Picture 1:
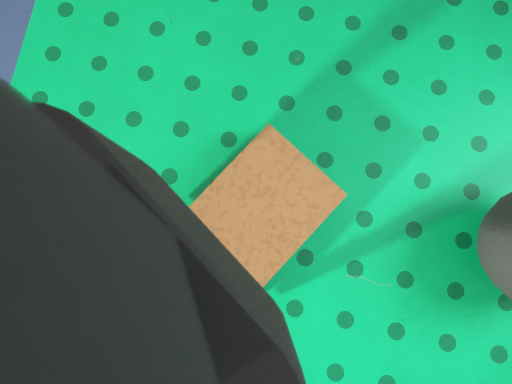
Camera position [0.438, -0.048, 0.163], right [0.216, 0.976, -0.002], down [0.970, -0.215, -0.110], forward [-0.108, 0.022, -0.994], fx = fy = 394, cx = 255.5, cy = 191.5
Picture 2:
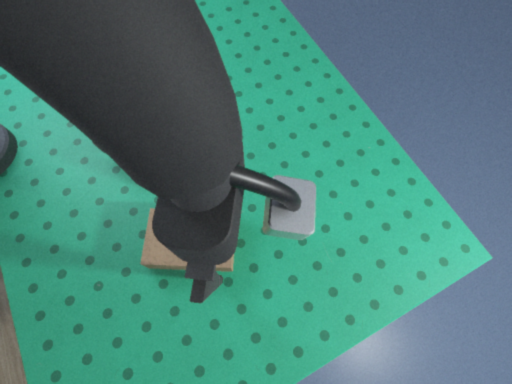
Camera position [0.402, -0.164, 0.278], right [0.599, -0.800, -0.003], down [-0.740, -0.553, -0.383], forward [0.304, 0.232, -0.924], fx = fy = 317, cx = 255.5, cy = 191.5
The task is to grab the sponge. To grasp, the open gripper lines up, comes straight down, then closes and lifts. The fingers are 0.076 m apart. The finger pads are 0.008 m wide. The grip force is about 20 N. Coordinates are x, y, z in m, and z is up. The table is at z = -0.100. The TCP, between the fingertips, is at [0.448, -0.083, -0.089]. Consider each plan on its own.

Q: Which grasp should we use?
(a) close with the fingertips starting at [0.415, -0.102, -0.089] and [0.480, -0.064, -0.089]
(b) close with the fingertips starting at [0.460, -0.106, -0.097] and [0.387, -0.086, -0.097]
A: (a)

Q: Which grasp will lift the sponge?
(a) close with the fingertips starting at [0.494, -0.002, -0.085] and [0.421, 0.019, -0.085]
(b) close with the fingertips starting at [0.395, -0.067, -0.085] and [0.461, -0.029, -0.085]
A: (b)

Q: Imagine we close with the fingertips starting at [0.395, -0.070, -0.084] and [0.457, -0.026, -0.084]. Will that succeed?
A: Yes.

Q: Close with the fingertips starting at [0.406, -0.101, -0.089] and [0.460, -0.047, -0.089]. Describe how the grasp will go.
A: A finger hits the sponge on the way in.

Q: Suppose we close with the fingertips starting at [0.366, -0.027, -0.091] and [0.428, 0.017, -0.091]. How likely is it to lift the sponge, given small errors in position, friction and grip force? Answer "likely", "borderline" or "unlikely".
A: unlikely

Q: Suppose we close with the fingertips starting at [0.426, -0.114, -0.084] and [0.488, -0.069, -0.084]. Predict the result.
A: It slips out as the fingers close.
